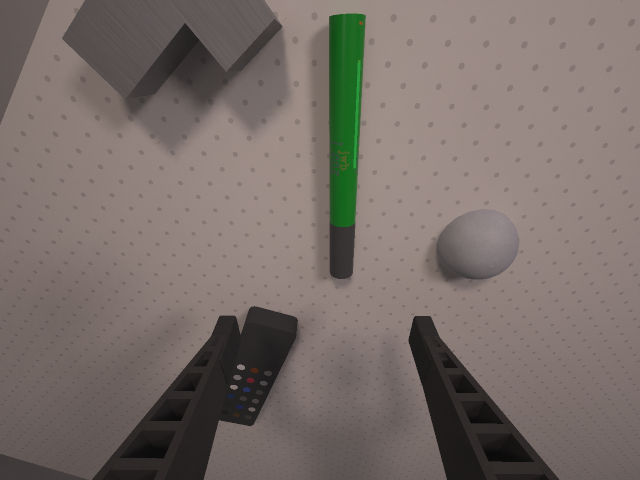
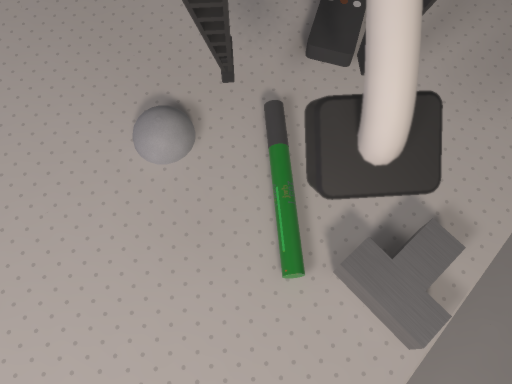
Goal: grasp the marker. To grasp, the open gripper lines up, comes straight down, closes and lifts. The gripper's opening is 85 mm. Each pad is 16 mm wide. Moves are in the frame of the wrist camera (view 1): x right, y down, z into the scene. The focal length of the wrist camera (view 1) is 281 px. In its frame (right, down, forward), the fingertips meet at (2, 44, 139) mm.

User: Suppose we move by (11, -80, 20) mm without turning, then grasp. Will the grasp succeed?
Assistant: Yes.

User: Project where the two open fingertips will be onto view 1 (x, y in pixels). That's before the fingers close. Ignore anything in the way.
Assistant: (268, 176) and (417, 175)
